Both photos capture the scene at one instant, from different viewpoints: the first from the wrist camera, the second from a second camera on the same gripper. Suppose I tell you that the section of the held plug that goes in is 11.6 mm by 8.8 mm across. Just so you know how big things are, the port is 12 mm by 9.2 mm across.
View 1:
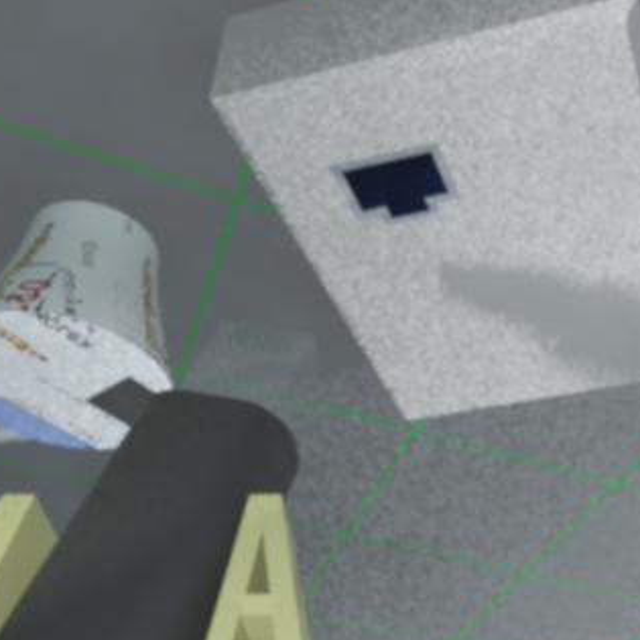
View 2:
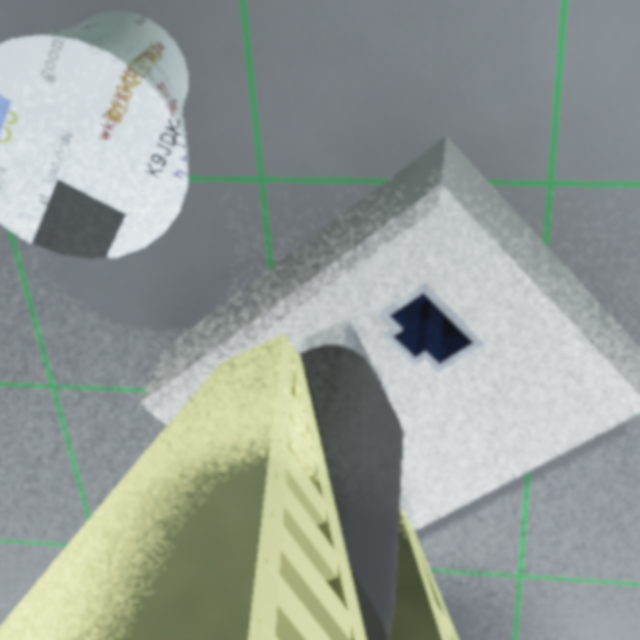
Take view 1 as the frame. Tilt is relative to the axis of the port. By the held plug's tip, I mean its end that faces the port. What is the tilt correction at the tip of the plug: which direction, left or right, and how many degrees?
Left, 15°
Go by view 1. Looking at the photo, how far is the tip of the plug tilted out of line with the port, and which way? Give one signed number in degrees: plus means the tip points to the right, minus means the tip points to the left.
15°
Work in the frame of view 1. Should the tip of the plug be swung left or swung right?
It should be swung left.
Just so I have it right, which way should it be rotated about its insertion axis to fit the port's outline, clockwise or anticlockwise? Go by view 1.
Anticlockwise
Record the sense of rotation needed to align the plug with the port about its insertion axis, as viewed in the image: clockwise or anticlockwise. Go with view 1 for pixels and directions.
anticlockwise
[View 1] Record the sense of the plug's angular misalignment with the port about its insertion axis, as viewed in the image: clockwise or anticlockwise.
clockwise
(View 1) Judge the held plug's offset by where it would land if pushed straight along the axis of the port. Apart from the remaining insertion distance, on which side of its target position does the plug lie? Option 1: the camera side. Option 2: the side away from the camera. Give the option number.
2
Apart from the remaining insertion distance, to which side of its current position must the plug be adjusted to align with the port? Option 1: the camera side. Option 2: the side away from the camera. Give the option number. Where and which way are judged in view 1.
1
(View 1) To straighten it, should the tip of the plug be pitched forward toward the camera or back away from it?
The tip should be pitched forward toward the camera.
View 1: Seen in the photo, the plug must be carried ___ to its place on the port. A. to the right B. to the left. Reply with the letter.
A
